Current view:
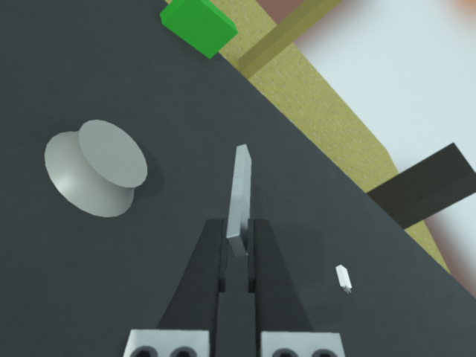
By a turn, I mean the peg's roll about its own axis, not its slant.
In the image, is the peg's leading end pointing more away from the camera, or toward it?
Away

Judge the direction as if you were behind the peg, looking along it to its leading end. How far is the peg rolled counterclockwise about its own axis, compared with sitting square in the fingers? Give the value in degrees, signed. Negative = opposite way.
18.9

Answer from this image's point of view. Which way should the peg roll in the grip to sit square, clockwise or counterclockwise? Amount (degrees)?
18.9 deg clockwise

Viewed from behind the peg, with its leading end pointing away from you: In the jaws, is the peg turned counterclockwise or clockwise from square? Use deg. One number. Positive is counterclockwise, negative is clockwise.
18.9
